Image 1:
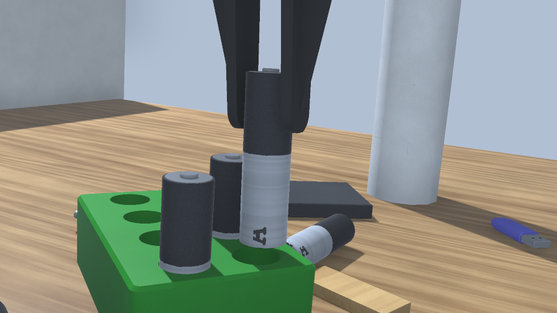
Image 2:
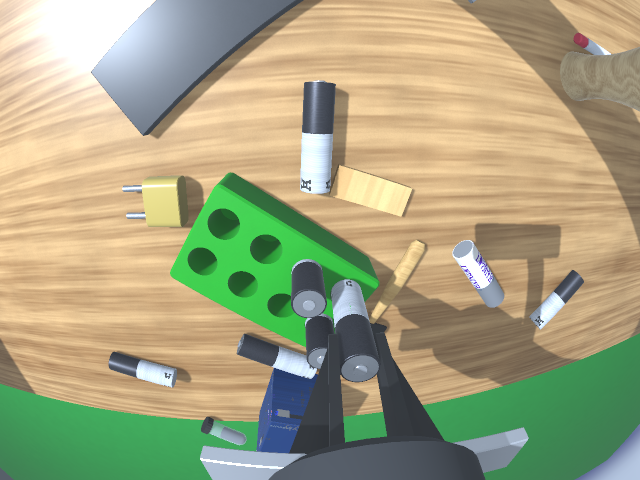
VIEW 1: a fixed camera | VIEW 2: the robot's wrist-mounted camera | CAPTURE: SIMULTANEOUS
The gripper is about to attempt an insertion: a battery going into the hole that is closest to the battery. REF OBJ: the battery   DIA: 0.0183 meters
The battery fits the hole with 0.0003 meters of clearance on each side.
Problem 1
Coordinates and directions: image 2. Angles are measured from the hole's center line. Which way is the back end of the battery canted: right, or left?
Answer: It's canted left.
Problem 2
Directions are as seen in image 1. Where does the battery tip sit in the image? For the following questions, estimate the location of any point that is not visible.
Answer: (262, 241)
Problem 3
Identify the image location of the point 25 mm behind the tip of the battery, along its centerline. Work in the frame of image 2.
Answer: (350, 316)
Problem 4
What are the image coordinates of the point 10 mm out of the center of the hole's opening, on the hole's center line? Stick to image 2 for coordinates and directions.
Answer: (347, 303)
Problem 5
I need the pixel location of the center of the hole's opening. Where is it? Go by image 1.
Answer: (256, 255)
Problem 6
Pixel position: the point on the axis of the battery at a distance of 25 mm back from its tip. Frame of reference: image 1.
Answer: (265, 178)
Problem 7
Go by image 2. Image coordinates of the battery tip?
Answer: (346, 292)
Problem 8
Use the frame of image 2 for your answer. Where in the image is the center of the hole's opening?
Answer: (344, 294)
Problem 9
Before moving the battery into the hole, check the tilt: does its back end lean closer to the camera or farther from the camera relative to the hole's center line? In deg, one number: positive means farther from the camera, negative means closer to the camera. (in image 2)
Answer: -2
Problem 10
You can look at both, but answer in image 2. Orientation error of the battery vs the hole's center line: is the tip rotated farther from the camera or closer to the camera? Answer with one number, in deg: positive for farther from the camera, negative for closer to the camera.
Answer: 2
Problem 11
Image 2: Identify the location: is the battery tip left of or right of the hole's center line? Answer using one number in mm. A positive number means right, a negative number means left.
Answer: 1.1
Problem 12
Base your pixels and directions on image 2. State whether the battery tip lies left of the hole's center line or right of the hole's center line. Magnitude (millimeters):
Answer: 1.1 mm right
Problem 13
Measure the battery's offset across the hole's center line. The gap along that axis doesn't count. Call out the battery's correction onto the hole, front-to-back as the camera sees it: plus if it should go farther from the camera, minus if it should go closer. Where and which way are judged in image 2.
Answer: +4.4 mm
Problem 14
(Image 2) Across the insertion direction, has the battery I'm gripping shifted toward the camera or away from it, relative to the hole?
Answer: It has shifted toward the camera.
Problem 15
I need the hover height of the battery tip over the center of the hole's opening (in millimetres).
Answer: 4.5
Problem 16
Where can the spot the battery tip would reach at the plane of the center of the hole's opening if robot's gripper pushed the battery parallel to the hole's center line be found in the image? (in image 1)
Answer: (262, 252)
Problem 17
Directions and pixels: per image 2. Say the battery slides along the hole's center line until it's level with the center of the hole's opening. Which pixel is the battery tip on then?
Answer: (345, 288)
